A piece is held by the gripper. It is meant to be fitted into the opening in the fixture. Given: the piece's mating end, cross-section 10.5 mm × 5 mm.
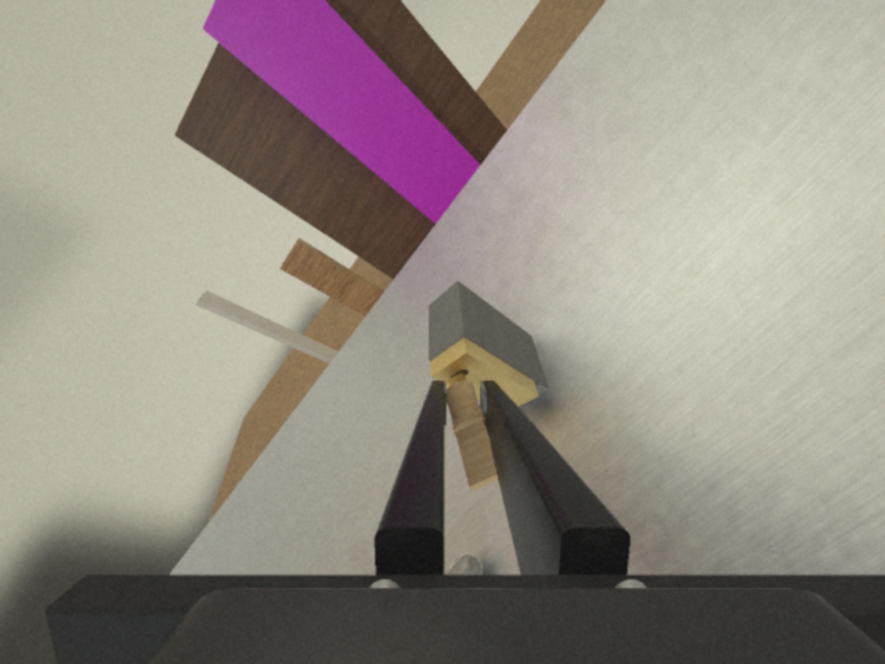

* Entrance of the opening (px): (459, 375)
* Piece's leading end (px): (455, 379)
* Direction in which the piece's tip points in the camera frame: [-0.19, -0.57, 0.80]
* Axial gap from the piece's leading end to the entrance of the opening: 2.2 mm
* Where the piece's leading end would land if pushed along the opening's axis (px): (455, 375)
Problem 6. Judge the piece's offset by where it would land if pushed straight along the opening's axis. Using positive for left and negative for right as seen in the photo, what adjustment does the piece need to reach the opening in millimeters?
-2.3 mm
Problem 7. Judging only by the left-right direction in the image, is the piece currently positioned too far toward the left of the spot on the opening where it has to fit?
Yes
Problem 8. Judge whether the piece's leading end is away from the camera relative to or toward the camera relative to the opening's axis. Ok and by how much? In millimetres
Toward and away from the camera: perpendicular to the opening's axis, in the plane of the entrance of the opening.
Away, 0.2 mm
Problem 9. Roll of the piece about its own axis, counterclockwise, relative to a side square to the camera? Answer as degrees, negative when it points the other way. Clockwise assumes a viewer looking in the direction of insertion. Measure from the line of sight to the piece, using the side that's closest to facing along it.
13
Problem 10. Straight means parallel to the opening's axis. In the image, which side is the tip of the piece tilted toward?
Left
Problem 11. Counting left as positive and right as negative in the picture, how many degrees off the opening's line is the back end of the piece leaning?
-9°
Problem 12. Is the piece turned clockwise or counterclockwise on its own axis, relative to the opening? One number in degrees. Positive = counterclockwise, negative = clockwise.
-22
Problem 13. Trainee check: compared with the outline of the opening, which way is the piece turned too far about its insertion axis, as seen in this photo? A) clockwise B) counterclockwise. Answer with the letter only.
A
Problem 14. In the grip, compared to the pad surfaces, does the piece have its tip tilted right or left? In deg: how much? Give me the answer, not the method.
Left, 11°
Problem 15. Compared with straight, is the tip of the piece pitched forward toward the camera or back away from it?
The tip is pitched back away from the camera.
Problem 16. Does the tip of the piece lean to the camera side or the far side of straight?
It leans to the far side, by 10°.
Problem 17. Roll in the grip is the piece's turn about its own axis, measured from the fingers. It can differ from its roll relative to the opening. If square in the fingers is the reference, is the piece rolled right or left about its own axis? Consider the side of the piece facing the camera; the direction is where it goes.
Left
